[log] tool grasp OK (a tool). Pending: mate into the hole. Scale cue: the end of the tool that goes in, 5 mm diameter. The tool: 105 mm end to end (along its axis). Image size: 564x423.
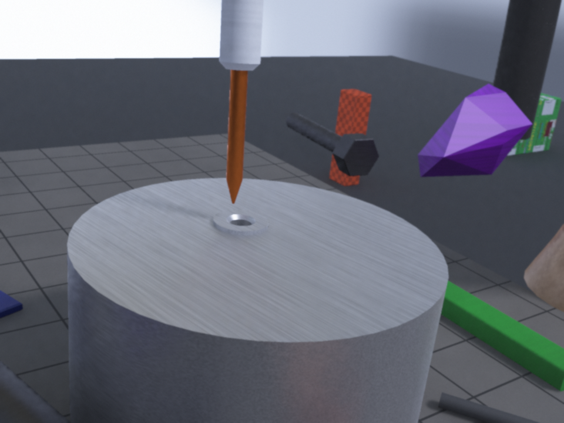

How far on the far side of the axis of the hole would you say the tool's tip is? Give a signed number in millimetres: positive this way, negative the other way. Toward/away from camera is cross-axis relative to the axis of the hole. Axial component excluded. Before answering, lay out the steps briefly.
Tip at x=233, y=203, hole at x=240, y=220
Gap along the axis ≈ 4.9 mm
Pushed straight in, it lands at x=232, y=218
Its miss has a component of 0.9 px further from the camera
Scale that way ≈ 1.25 px/mm
Offset = 0.9 / 1.25 = 0.7 mm
Answer: +0.7
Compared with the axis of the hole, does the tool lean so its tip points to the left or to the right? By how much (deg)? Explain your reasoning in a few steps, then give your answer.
Tip at x=233, y=203
50 mm back along its center line: x=241, y=33
If it were straight, that would be at x=246, y=35
The difference has a component of 5.9 px to the left
At about 3.57 px/mm, that's 5.9 / 3.57 = 1.7 mm
Its tail end leans asin(1.7 / 50) = 2° that way, so its tip points to the right
Answer: right, 2 deg
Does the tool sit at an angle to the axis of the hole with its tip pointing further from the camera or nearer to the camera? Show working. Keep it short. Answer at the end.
If it were straight, the tool would be seen about 69° from end-on
It's seen about 76° from end-on
Its tail end leans 76 - 69 = 7° further from the camera, so its tip points nearer to the camera
Answer: nearer
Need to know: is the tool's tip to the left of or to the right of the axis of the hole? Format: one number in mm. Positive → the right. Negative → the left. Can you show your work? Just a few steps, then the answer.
Tip at x=233, y=203, hole at x=240, y=220
Gap along the axis ≈ 4.9 mm
Pushed straight in, it lands at x=232, y=218
Its miss has a component of 9.0 px to the left
Scale that way ≈ 3.28 px/mm
Offset = 9.0 / 3.28 = 2.7 mm
Answer: -2.7
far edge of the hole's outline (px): x=241, y=216
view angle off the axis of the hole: 68 deg
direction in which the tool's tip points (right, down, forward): [-0.06, 0.97, 0.25]
